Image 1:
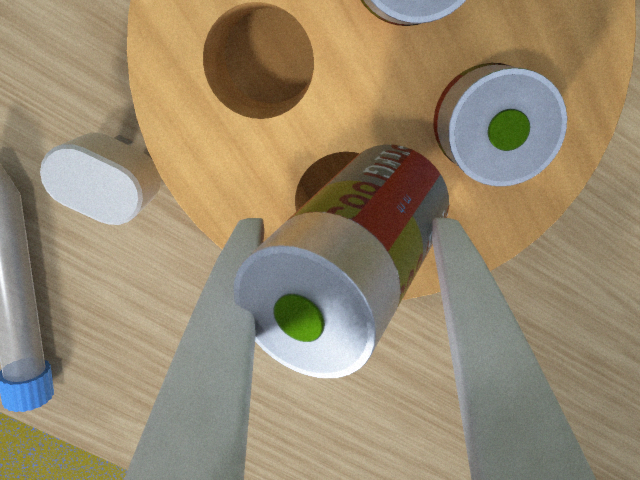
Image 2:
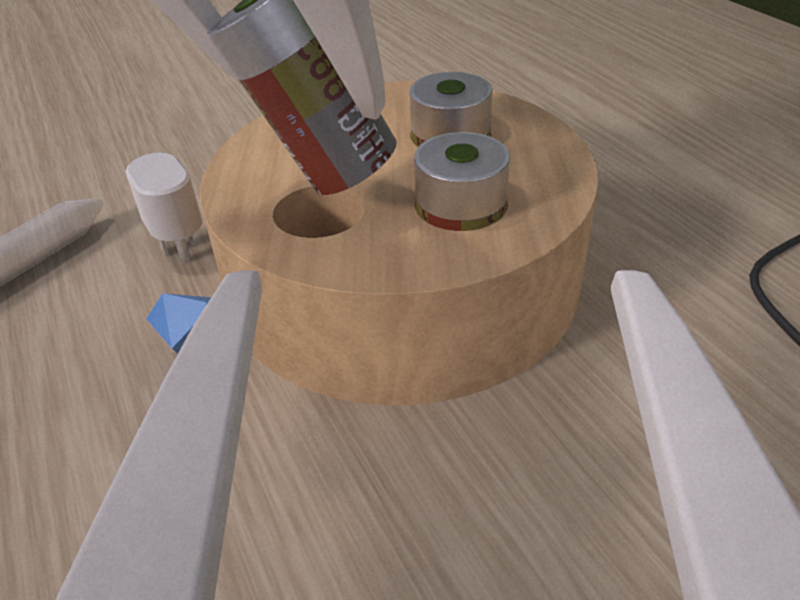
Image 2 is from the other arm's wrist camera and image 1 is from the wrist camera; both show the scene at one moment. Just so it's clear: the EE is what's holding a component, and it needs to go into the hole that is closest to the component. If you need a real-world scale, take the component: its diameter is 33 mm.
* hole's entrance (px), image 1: (345, 201)
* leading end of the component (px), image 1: (393, 197)
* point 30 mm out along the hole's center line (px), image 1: (350, 233)
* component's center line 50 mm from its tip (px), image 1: (322, 288)
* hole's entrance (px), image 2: (319, 210)
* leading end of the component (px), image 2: (355, 165)
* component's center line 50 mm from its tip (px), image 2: (272, 35)
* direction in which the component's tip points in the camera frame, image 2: [0.48, 0.71, 0.52]
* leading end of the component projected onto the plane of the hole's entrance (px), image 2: (359, 210)
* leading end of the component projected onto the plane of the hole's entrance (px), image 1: (386, 181)

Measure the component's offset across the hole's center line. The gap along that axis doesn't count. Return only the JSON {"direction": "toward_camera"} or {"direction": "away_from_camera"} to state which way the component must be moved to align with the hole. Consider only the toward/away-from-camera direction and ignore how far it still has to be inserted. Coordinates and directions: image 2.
{"direction": "away_from_camera"}

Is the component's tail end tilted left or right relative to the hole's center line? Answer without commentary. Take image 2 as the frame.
left

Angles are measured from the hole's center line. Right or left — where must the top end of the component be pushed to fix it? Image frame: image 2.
It must be pushed to the right.

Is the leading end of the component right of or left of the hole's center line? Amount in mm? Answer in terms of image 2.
right, 15 mm

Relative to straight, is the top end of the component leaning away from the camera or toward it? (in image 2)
It leans 9 degrees away from the camera.
